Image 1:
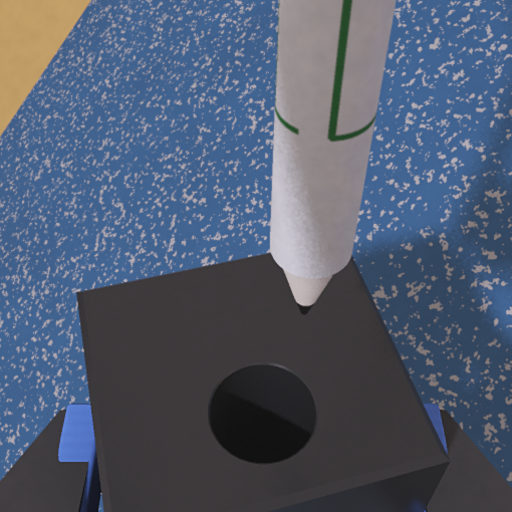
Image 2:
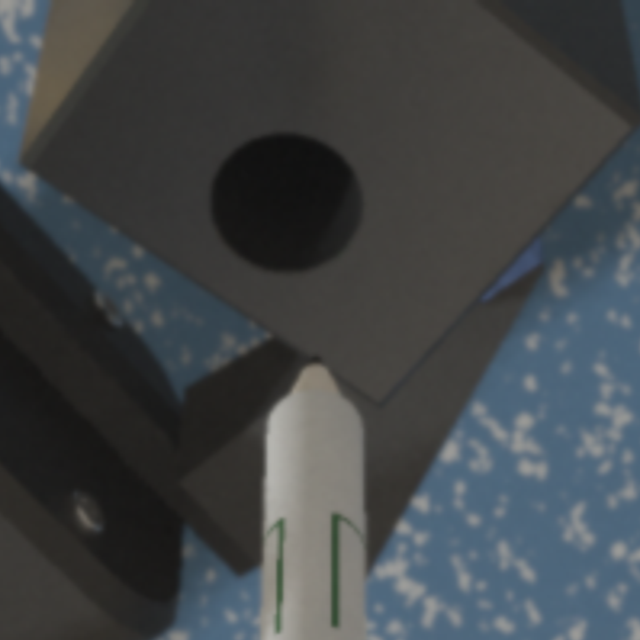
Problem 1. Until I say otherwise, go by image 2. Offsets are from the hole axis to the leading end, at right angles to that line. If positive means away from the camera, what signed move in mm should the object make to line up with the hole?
-3.0 mm
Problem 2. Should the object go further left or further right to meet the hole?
left
